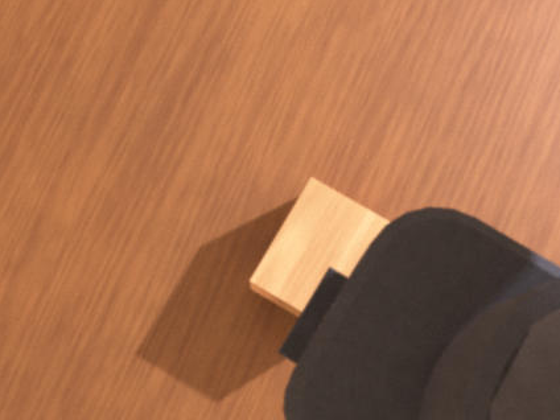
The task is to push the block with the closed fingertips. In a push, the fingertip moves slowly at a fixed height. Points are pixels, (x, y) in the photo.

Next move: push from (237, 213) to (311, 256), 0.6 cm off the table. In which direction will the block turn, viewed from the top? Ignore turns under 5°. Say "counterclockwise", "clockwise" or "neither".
neither
